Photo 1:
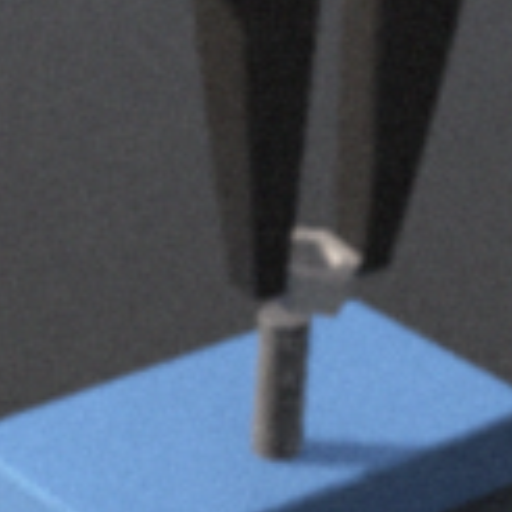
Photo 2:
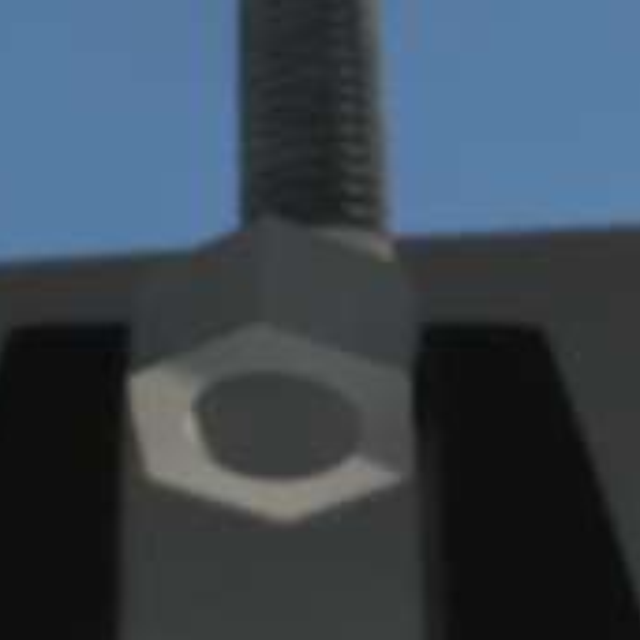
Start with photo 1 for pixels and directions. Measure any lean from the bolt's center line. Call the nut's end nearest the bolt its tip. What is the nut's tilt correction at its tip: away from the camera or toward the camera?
The tip needs 5° toward the camera.

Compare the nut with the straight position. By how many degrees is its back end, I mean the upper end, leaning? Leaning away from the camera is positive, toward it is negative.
-5°

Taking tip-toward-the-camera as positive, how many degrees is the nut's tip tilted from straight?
-5 degrees

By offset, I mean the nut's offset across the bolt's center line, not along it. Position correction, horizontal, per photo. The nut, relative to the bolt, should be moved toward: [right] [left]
Left

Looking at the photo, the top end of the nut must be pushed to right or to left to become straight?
left
